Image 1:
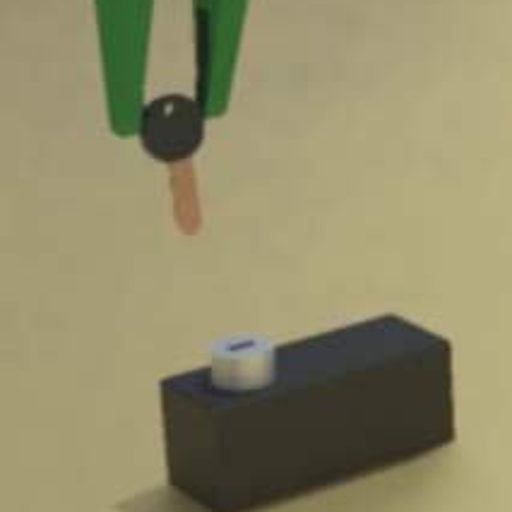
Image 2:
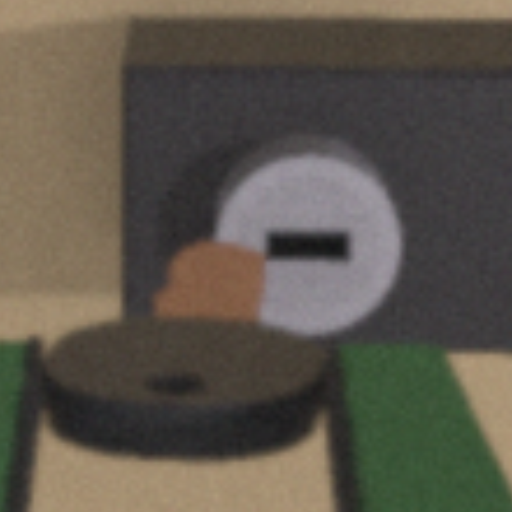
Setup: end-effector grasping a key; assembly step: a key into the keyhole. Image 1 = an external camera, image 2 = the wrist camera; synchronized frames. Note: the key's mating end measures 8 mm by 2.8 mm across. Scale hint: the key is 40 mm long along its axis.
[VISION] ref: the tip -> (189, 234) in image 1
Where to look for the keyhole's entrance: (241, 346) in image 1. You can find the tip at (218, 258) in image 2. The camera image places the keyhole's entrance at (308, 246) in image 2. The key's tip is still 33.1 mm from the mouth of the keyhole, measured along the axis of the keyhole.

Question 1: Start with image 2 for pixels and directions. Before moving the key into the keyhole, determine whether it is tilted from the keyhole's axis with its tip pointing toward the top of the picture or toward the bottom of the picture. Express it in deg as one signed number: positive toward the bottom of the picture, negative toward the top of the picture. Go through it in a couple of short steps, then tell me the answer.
Tip at (218, 258)
30 mm back along its center line: (184, 379)
If it were straight, that would be at (224, 382)
The difference has a component of 1.7 px toward the top of the picture
At about 14.36 px/mm, that's 1.7 / 14.36 = 0.1 mm
Its tail end leans asin(0.1 / 30) = 0° that way
Answer: 0
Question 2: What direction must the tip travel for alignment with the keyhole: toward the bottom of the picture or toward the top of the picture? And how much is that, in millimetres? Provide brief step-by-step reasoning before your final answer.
Tip at (218, 258), keyhole at (308, 246)
Gap along the axis ≈ 33.1 mm
Pushed straight in, it lands at (213, 164)
Its miss has a component of 81.2 px toward the top of the picture
Scale that way ≈ 10.06 px/mm
Offset = 81.2 / 10.06 = 8.1 mm
Answer: down, 8.1 mm
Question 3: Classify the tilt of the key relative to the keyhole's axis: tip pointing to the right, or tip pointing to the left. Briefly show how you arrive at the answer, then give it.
Tip at (218, 258)
30 mm back along its center line: (184, 379)
If it were straight, that would be at (224, 382)
The difference has a component of 39.6 px to the left
At about 15.06 px/mm, that's 39.6 / 15.06 = 2.6 mm
Its tail end leans asin(2.6 / 30) = 5° that way, so its tip points to the right
Answer: right
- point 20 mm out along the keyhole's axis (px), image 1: (236, 278)
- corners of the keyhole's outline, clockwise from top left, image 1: (225, 348), (251, 340), (256, 344), (231, 351)
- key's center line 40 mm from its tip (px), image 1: (166, 96)
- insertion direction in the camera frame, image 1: [0.05, 0.95, 0.30]
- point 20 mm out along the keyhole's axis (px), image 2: (321, 307)
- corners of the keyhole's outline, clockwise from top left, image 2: (266, 230), (351, 230), (350, 261), (265, 261)
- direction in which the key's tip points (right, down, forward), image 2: [0.09, -0.19, 0.98]
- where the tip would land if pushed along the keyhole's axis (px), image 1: (198, 346)
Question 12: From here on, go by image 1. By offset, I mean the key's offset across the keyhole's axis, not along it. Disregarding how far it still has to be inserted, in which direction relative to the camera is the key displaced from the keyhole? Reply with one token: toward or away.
away
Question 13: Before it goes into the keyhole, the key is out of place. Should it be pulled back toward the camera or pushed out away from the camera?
Pulled back
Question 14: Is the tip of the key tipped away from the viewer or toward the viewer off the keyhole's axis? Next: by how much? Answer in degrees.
away, 2 deg
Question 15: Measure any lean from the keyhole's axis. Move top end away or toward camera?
away
